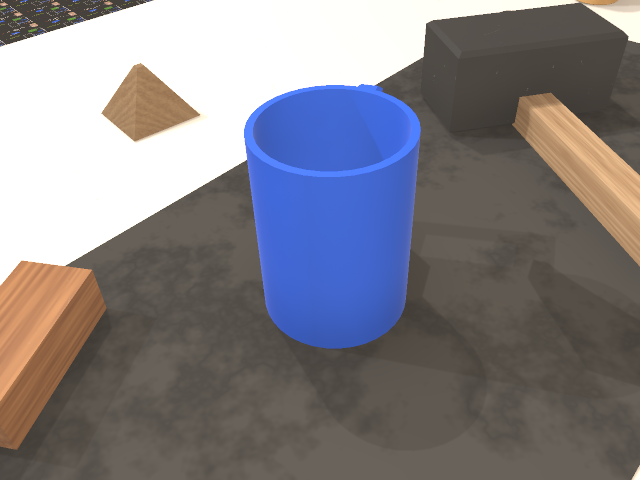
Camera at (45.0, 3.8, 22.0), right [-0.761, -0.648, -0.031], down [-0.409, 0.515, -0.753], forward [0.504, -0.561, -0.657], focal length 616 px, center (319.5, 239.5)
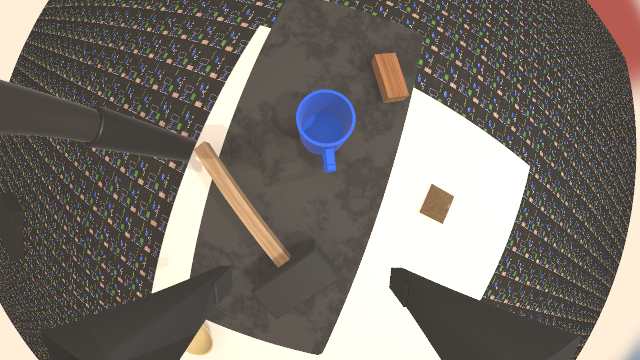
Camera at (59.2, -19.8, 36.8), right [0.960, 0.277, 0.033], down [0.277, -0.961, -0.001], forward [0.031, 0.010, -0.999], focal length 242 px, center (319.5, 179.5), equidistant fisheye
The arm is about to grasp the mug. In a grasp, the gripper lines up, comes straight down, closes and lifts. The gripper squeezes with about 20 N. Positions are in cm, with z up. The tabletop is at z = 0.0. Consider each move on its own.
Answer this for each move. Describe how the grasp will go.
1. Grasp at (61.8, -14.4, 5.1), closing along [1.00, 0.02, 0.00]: A finger hits the mug on the way in.
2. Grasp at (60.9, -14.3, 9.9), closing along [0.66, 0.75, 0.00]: The fingers miss it, and close on air.
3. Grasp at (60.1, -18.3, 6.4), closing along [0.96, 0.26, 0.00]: It's held firmly, and lifts cleanly.
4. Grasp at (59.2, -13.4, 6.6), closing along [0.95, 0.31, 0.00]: It's held firmly, and lifts cleanly.
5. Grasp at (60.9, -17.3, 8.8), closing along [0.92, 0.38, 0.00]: The fingers miss it, and close on air.
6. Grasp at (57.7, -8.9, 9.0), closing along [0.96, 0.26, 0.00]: It slips out as the fingers close.
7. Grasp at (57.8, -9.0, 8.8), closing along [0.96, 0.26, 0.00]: It slips out as the fingers close.
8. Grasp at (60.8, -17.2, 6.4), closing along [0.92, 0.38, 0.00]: It's held firmly, and lifts cleanly.
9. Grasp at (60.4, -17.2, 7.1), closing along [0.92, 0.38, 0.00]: It's held firmly, and lifts cleanly.
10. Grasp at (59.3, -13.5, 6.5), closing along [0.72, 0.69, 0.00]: It's held firmly, and lifts cleanly.
